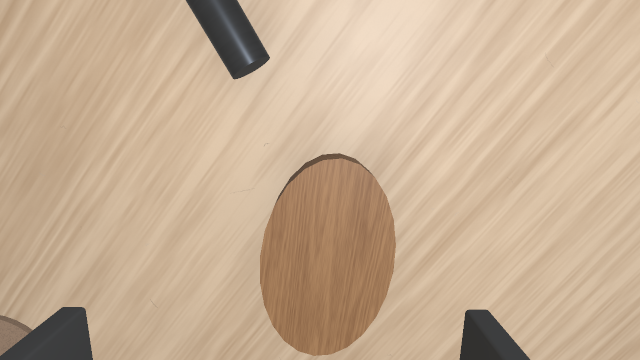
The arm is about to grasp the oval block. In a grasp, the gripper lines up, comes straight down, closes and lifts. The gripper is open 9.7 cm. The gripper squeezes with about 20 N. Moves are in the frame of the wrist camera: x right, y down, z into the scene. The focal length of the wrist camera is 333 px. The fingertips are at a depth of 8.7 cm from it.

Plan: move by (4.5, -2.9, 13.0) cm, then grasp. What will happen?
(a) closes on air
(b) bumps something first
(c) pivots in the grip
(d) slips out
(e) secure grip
b
